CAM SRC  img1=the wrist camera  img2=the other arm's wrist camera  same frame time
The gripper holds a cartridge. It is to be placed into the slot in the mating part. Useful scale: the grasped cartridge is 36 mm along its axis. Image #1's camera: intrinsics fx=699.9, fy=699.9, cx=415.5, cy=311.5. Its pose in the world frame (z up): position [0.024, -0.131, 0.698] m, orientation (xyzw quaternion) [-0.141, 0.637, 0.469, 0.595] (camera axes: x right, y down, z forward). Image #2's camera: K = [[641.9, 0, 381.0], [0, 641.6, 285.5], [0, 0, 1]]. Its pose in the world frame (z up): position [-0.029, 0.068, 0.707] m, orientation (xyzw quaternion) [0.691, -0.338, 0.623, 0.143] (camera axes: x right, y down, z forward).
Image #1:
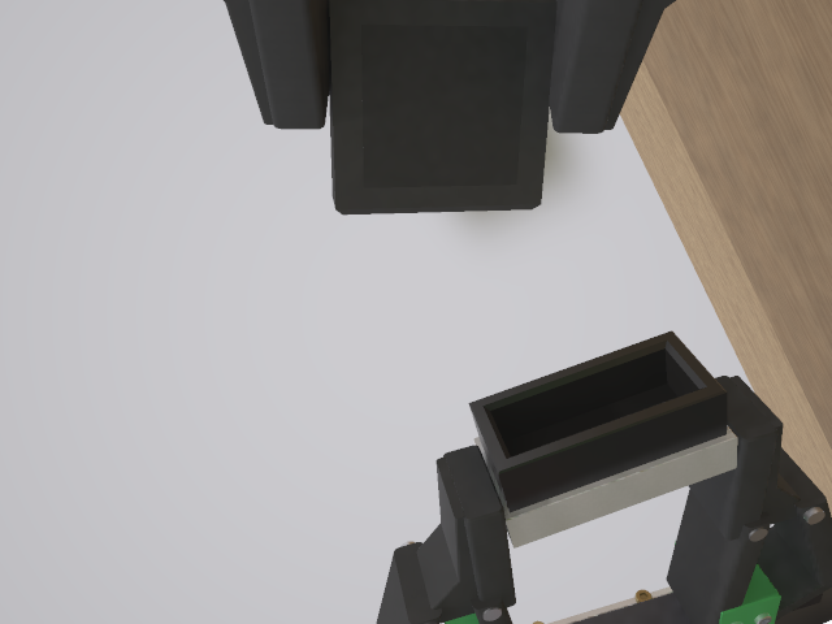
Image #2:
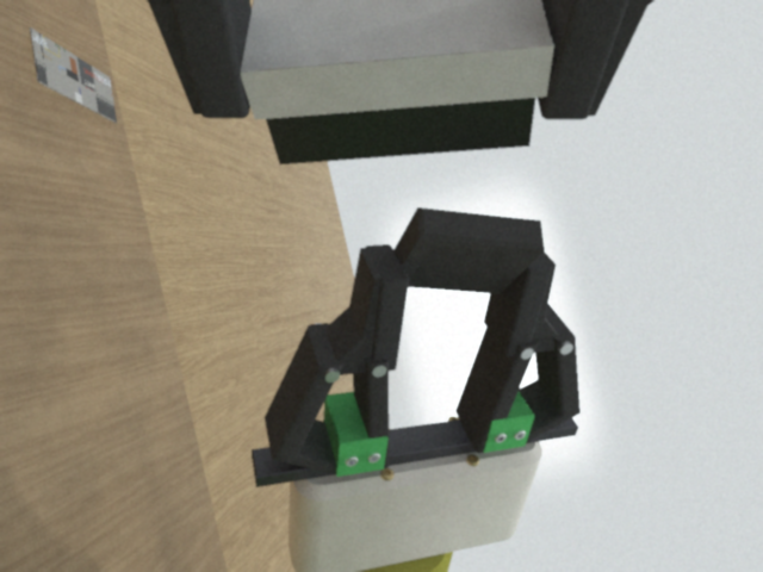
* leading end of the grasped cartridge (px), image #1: (435, 207)
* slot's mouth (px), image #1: (590, 396)
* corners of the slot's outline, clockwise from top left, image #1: (489, 407), (664, 344), (699, 385), (509, 453)
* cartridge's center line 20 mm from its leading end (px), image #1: (438, 95)
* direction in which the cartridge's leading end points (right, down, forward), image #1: [-0.01, 0.92, 0.38]
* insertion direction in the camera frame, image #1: [0.26, 0.77, 0.59]
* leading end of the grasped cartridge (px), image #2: (483, 227)
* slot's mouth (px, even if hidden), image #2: (401, 119)
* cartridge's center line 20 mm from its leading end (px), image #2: (459, 257)
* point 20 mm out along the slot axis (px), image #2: (407, 185)
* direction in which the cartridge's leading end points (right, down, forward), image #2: [0.23, -0.38, -0.89]
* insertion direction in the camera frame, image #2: [-0.09, -0.57, -0.82]
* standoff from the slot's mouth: 50 mm
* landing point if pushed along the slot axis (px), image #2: (492, 78)
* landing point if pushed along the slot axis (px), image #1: (488, 395)
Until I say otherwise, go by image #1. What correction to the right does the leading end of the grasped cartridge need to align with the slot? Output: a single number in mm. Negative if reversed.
22
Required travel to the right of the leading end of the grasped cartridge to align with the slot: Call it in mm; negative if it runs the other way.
22
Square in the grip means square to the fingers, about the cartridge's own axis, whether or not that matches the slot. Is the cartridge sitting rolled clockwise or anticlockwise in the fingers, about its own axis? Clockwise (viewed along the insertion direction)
anticlockwise
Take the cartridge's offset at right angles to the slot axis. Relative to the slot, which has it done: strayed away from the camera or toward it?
away
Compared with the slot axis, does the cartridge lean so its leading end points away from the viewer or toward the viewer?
toward
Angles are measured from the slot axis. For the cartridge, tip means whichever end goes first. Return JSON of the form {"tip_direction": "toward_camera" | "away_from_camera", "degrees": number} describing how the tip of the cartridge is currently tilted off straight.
{"tip_direction": "toward_camera", "degrees": 15}
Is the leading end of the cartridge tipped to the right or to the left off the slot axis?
left
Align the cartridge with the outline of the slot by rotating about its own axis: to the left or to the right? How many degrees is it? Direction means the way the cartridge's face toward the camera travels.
1° right
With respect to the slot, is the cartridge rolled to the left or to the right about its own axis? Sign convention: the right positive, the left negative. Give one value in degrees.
-1
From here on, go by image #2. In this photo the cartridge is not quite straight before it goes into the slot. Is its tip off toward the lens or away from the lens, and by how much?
Toward the lens, 11°
